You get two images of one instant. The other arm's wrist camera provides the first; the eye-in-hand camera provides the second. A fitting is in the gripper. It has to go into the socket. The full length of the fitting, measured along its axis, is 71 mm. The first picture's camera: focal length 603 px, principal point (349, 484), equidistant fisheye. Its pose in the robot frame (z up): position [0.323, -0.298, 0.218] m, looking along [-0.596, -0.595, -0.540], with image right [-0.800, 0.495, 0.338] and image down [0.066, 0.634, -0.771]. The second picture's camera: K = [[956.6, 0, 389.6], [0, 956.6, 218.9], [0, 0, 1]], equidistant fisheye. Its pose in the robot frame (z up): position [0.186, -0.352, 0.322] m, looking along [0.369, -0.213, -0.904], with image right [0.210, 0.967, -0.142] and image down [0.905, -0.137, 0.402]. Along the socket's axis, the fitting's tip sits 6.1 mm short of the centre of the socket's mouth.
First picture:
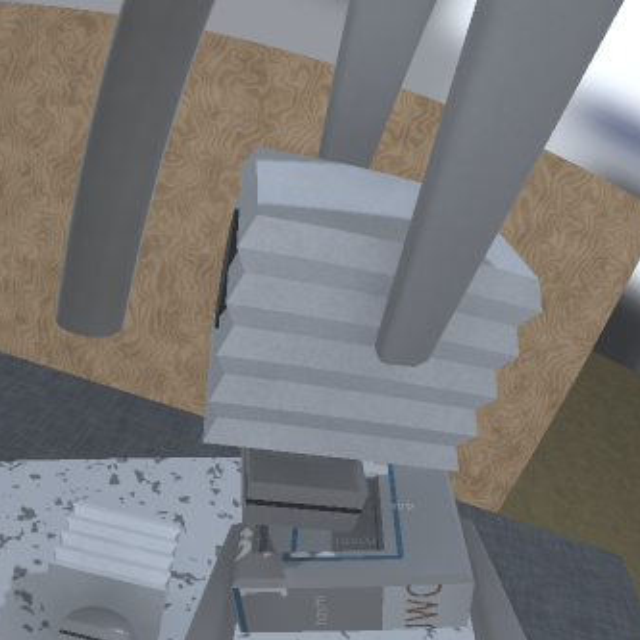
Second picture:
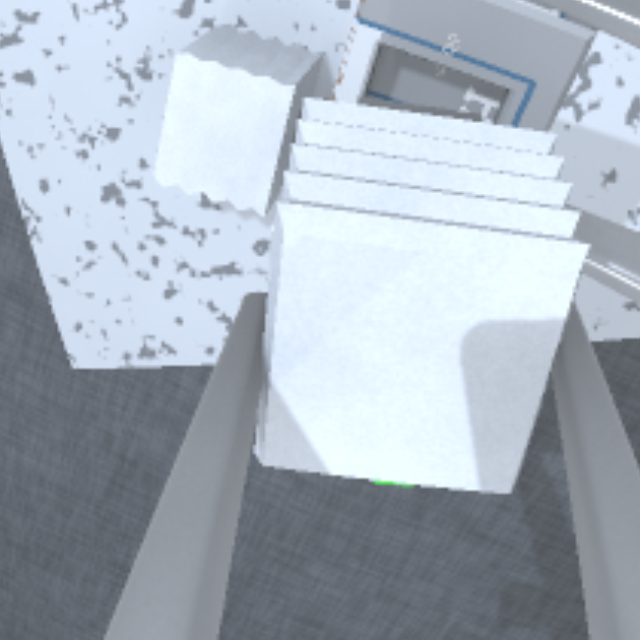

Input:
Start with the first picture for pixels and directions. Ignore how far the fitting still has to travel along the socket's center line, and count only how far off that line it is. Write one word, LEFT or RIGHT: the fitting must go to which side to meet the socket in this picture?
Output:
RIGHT
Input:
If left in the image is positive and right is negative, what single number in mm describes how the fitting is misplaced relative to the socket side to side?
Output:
+5.8 mm
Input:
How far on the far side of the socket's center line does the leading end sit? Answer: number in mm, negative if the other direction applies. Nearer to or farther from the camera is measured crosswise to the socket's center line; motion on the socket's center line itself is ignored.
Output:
0.8
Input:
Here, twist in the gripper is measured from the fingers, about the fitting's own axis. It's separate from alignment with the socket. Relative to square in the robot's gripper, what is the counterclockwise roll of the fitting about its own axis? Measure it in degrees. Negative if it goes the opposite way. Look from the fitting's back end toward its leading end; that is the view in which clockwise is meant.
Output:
-8
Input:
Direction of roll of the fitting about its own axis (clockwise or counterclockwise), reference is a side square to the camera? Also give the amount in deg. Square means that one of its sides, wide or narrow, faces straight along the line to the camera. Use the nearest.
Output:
Counterclockwise, 16°
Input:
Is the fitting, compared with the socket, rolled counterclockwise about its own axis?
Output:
Yes
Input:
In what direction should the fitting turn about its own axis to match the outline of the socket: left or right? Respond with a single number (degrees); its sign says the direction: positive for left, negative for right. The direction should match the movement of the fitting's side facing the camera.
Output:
8
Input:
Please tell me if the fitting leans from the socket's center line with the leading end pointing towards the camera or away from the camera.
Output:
Away
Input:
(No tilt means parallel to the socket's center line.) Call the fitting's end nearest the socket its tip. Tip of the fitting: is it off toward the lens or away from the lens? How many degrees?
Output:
Away from the lens, 9°
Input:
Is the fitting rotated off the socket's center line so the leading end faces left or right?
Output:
Left
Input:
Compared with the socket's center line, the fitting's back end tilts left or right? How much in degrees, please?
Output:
Right, 16°
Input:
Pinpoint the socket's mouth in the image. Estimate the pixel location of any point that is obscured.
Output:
(319, 509)
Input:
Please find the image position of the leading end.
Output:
(293, 489)
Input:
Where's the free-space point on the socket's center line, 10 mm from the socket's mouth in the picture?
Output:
(317, 476)
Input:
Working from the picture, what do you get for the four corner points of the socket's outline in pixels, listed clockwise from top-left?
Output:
(267, 477), (374, 475), (379, 547), (255, 549)
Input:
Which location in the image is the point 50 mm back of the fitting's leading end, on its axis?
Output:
(350, 304)
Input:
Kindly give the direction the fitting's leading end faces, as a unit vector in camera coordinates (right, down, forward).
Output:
[-0.27, 0.69, 0.67]
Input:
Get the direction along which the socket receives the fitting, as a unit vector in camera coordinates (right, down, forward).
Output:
[0.02, 0.81, 0.59]
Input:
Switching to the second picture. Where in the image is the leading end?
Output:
(411, 157)
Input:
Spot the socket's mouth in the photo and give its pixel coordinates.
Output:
(425, 119)
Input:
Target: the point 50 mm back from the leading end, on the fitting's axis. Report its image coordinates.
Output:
(409, 295)
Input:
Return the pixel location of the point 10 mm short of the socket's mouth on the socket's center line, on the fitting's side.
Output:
(415, 149)
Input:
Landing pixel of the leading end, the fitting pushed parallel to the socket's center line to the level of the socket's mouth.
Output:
(417, 139)
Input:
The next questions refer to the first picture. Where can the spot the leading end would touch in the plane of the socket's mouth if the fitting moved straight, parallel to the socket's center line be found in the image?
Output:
(295, 509)
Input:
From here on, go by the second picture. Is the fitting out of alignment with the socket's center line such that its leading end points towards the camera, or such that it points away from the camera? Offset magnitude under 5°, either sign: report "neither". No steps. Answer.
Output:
Away
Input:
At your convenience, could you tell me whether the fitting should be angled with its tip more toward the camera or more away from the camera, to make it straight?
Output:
Toward
